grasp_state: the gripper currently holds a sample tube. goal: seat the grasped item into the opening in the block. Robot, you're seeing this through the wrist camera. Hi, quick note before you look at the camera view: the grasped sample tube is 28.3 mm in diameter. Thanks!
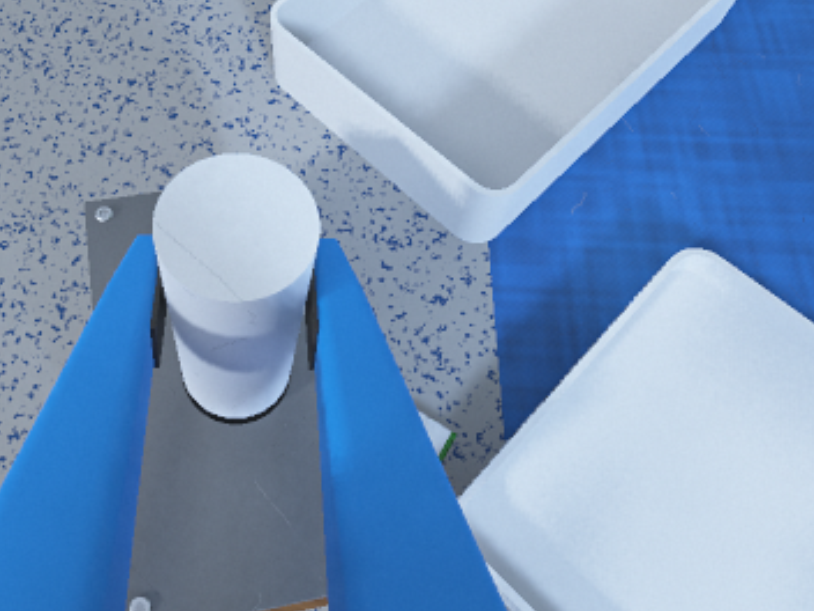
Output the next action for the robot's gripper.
It's lined up and straight, so push it straight in.
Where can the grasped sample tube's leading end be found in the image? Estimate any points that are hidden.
(236, 364)
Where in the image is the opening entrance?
(236, 369)
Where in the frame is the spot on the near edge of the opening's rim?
(236, 424)
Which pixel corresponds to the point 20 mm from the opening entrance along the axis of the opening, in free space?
(236, 344)
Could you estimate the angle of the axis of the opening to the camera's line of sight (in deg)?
17°
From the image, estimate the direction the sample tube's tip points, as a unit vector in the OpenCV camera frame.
[-0.05, 0.48, 0.88]
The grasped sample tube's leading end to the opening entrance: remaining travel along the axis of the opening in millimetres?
3.4 mm
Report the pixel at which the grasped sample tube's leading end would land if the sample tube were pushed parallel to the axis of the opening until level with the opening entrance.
(236, 368)
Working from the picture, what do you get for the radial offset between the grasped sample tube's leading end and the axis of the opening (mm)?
0.3 mm
